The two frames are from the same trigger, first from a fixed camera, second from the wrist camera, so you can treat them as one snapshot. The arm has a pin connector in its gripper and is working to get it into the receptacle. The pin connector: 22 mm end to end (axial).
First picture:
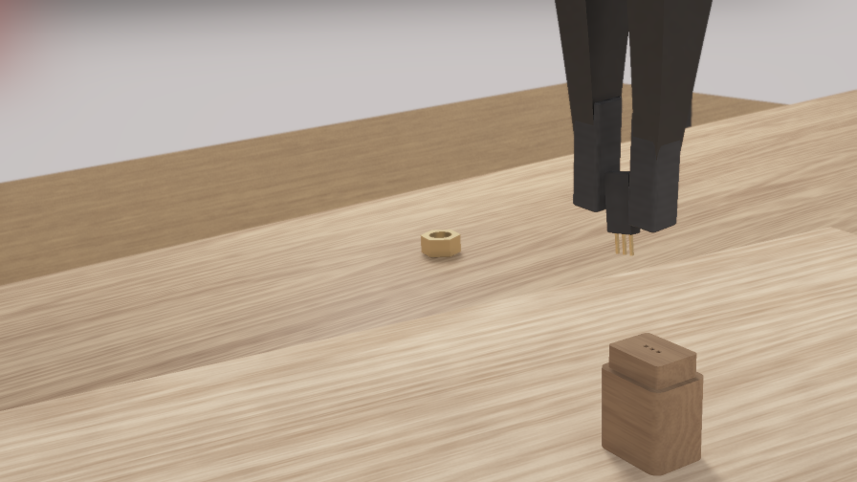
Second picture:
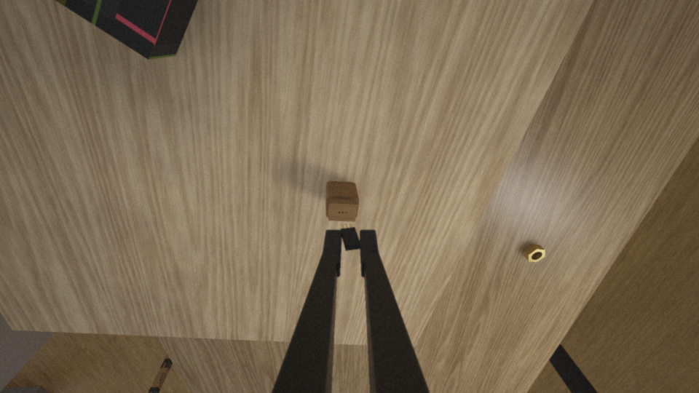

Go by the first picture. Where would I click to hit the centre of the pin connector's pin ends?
[624, 254]
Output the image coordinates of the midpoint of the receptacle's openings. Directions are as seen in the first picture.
[652, 348]
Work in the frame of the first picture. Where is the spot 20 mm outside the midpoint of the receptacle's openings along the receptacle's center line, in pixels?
[653, 281]
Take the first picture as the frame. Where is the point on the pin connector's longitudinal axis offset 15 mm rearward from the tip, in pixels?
[621, 199]
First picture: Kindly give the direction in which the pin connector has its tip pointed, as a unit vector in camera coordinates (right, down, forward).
[0.08, 0.98, 0.16]
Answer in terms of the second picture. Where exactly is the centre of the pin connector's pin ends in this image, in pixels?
[345, 223]
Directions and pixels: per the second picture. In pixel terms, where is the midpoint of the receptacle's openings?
[342, 212]
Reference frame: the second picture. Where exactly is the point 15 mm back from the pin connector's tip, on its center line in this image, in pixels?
[350, 239]
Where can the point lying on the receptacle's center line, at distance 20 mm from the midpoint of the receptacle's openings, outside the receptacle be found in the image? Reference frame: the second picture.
[344, 228]
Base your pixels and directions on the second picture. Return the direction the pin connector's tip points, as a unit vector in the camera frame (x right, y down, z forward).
[-0.20, -0.56, 0.81]
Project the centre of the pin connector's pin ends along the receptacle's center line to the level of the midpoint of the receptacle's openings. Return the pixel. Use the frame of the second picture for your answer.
[343, 199]
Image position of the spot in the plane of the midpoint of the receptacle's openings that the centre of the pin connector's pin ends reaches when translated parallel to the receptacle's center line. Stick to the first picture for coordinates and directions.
[623, 359]
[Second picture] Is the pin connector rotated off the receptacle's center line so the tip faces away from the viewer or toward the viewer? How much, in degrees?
3° toward
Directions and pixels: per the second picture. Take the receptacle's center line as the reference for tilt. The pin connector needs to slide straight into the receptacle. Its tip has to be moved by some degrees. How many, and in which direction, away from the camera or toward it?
3 degrees, away from the camera.
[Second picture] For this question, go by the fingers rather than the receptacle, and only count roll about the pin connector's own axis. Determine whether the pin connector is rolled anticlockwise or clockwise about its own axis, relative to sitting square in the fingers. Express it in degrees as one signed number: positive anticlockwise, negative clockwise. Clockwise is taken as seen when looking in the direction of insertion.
-1
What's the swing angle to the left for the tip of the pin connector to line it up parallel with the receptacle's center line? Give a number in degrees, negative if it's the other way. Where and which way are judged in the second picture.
-7
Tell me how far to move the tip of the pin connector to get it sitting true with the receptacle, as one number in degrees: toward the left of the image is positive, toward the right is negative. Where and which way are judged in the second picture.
-7°
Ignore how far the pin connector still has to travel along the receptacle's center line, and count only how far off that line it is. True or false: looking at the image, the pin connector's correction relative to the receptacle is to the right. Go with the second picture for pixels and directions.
False
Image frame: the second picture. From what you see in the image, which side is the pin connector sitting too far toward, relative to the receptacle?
The right
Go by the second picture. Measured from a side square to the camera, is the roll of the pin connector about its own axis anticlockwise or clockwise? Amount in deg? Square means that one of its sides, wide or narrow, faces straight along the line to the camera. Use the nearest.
Hard to tell from this view: somewhere between 34° clockwise and 1° anticlockwise. I'd look again from closer, or from another side.
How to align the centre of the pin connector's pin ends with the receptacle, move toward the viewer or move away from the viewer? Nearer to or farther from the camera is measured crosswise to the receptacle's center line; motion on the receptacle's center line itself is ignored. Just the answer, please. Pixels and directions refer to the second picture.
away
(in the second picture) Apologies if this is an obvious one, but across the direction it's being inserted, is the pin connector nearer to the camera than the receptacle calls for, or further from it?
nearer
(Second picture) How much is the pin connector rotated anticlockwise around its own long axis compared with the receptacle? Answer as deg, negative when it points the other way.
5
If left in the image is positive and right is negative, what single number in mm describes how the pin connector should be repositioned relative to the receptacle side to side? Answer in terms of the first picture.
-7.7 mm
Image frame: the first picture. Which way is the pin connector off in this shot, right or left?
It's off to the left.
